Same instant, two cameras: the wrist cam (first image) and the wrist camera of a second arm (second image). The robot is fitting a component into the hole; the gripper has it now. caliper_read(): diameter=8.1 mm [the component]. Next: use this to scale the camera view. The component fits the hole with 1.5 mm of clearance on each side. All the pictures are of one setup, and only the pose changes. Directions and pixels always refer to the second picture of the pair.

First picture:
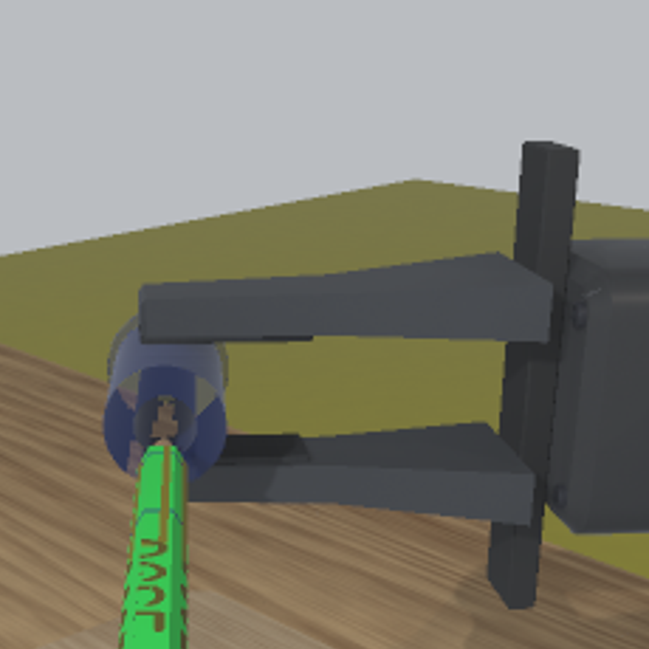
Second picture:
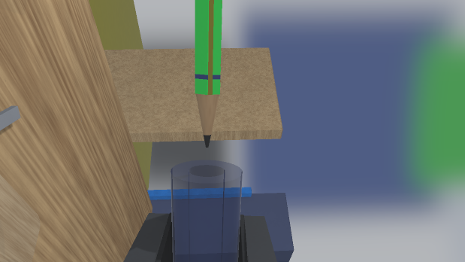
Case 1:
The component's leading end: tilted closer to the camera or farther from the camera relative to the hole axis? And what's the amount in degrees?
0°
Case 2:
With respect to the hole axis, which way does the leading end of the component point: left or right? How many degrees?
0°
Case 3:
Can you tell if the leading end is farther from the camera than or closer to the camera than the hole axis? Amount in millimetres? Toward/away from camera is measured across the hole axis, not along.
0.0 mm

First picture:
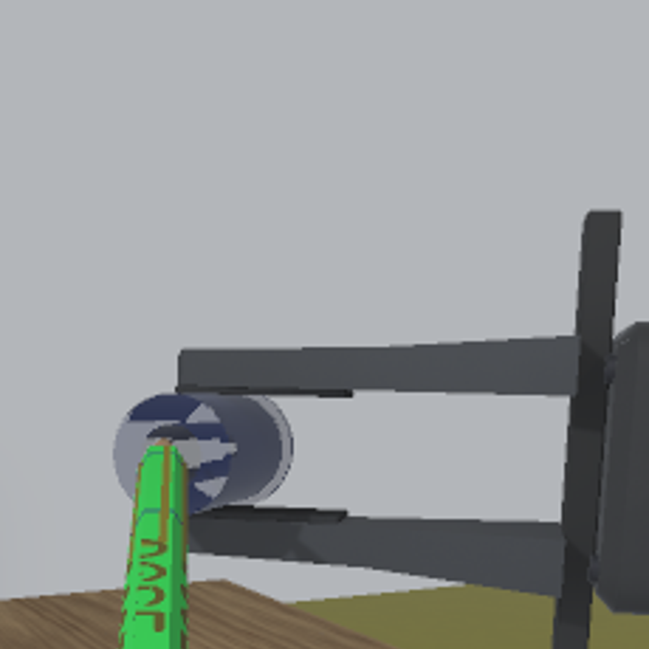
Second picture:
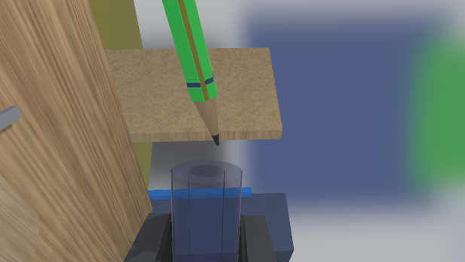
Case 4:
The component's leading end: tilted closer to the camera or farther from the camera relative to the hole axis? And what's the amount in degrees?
farther, 16°
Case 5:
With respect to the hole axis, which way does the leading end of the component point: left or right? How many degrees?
right, 14°
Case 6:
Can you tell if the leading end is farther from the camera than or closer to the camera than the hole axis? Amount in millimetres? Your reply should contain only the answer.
closer, 1.4 mm
